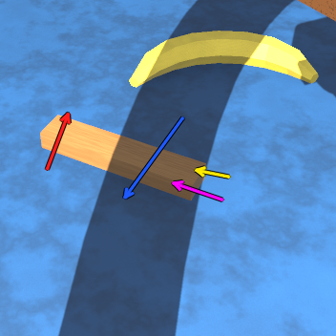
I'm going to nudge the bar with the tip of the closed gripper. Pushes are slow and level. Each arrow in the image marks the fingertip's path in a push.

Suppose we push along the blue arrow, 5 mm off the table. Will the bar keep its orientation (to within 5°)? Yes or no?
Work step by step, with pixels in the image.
The push goes from (182, 118) to (125, 197).
In the image, it goes mostly down.
The center of mass is at (120, 155).
The push's line passes right of the center of mass.
Pushing down, right of the center of mass, turns it clockwise.
Answer: No
